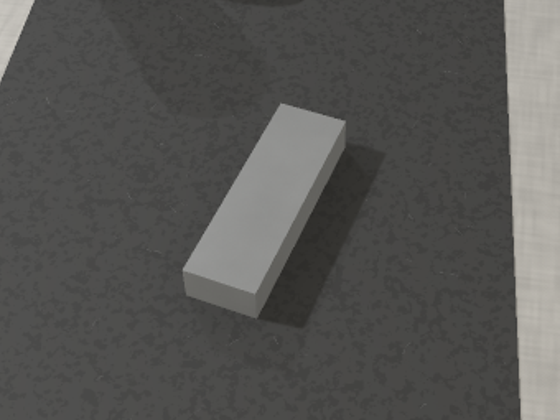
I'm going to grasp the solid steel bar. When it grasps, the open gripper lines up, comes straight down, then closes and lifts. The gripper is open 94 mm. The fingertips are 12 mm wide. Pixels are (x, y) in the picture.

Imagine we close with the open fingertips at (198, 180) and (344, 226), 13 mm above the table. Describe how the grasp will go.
It's held firmly, and lifts cleanly.
